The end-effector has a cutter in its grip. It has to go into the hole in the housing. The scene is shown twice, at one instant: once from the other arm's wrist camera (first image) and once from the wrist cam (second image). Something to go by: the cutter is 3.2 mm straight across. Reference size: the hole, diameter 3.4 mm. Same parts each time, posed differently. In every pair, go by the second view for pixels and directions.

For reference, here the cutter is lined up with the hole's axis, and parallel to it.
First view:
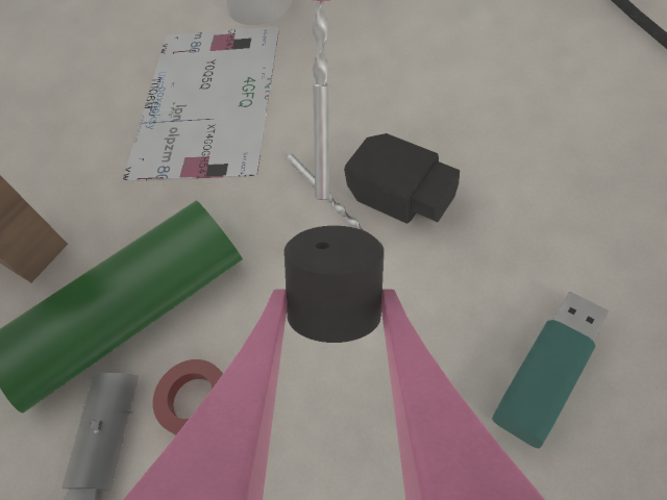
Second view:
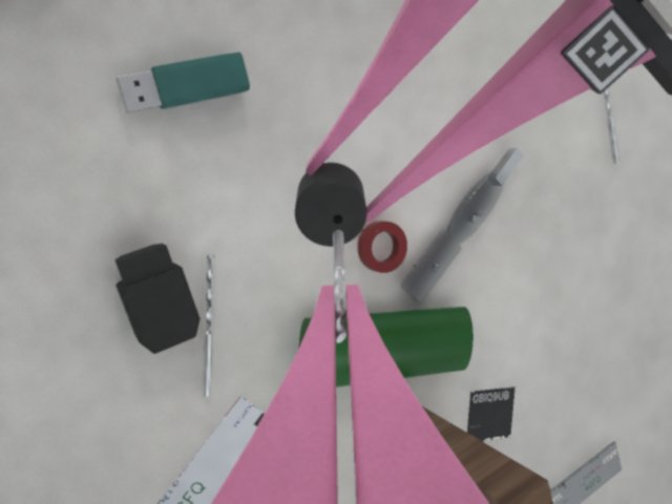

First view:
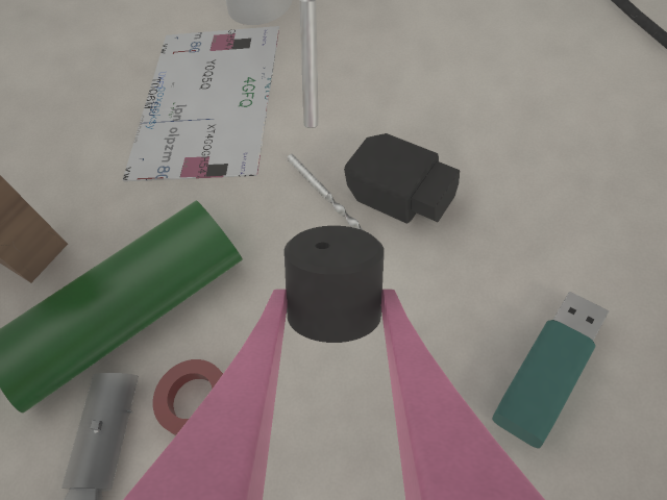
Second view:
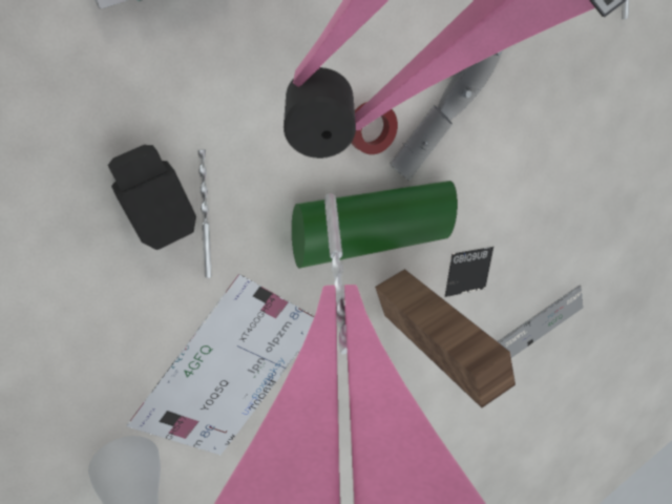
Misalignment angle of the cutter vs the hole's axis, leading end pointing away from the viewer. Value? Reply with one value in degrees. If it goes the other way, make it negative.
3.0

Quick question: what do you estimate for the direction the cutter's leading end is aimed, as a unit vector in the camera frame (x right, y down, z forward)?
[-0.07, -0.68, 0.73]

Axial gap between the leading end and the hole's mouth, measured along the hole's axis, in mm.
27.7 mm

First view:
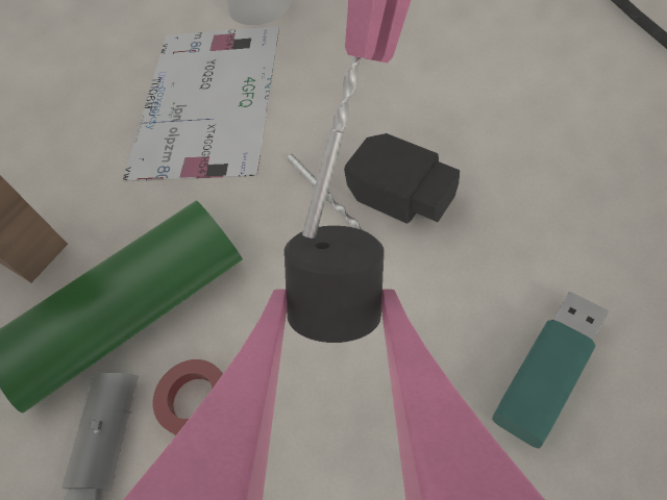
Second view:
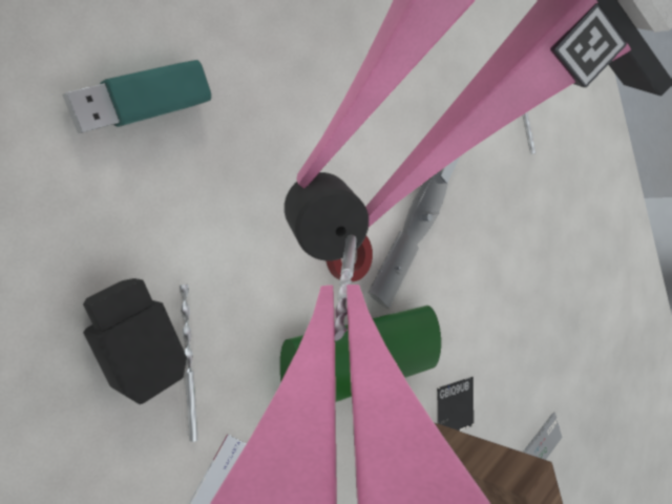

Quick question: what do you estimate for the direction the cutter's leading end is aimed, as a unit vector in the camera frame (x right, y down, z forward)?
[0.07, -0.39, 0.92]

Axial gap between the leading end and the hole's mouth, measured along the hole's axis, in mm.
2.4 mm

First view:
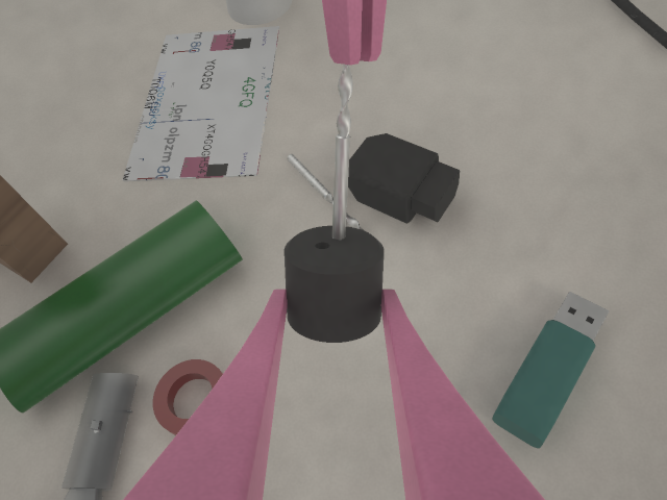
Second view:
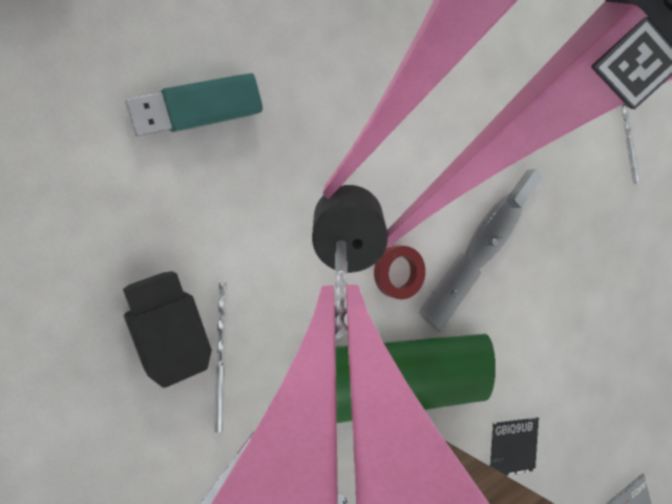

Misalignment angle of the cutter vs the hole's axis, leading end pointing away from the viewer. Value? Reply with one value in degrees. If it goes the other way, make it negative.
2.3

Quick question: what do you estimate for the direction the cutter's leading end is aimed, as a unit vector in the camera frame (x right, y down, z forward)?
[0.01, -0.35, 0.94]

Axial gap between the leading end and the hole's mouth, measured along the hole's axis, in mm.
0.4 mm

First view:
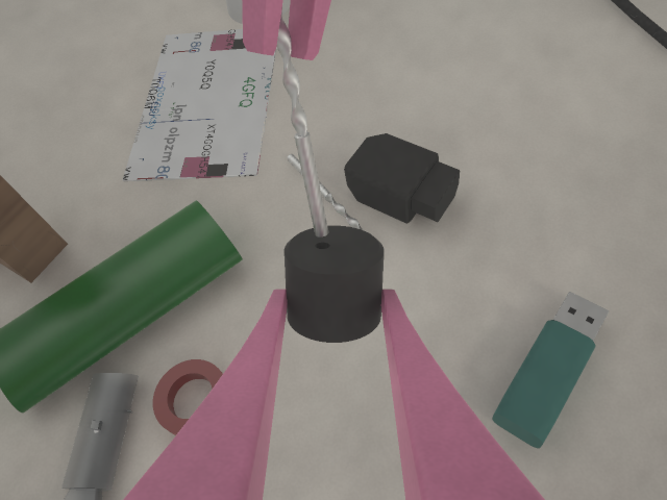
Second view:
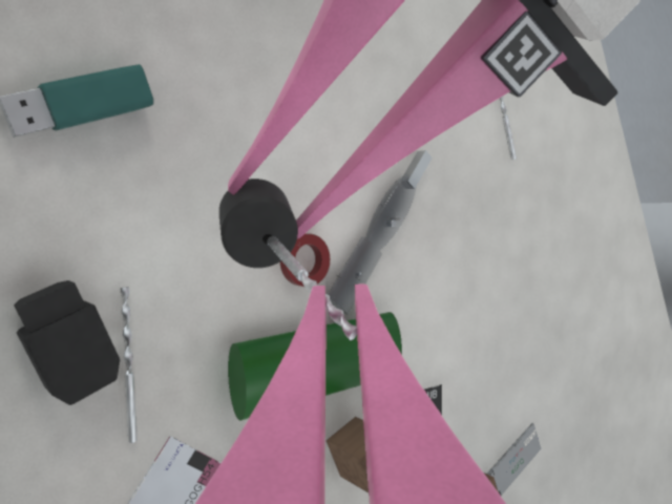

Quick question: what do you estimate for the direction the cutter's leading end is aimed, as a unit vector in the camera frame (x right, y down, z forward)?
[-0.41, -0.38, 0.83]

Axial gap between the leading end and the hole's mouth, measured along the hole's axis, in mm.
3.6 mm

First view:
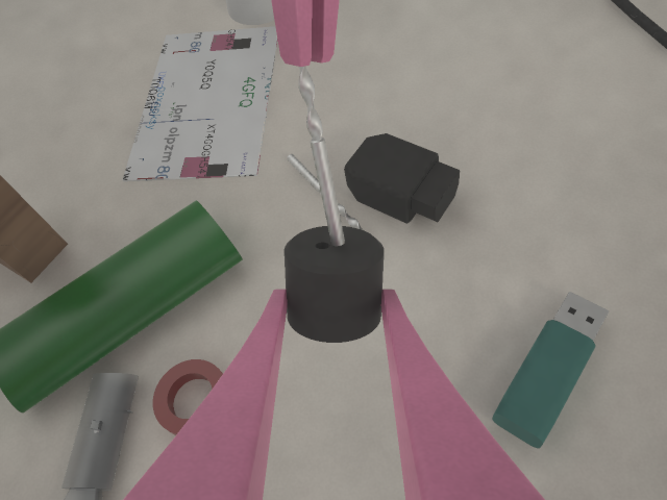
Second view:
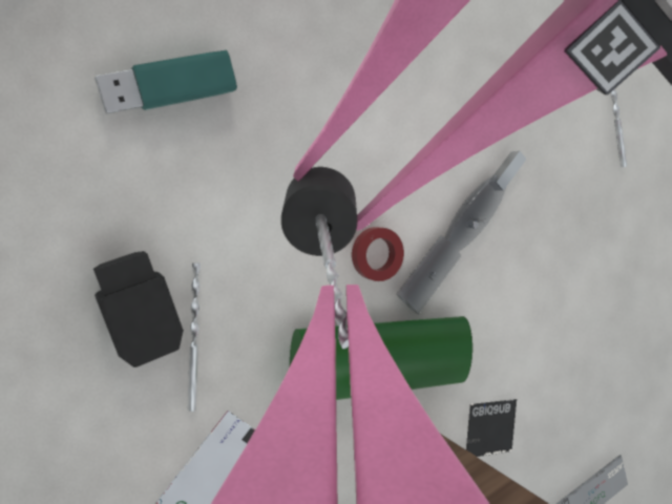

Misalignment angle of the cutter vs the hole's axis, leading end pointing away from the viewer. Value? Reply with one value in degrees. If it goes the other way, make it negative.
-7.2

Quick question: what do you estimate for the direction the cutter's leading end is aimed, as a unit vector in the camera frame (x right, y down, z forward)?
[-0.13, -0.54, 0.83]

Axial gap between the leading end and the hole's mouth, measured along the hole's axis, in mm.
1.1 mm
